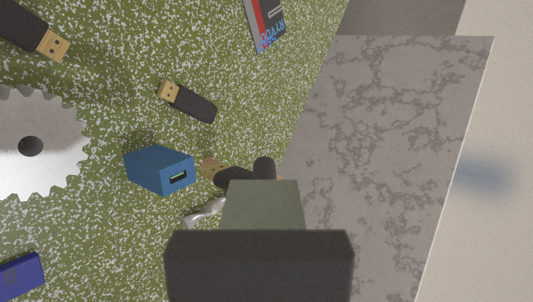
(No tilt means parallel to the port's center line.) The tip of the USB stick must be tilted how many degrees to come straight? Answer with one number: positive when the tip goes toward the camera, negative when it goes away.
+4.0°

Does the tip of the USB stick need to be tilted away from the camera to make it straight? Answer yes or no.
no

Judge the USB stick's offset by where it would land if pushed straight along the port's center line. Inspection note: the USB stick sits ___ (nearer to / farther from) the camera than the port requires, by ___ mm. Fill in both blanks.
Nearer to, 12.8 mm

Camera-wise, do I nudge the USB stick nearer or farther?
farther

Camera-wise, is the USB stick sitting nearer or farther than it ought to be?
nearer

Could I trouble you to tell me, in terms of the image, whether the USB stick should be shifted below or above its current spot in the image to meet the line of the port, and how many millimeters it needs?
Below, 10.5 mm

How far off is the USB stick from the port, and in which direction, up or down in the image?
10.5 mm up
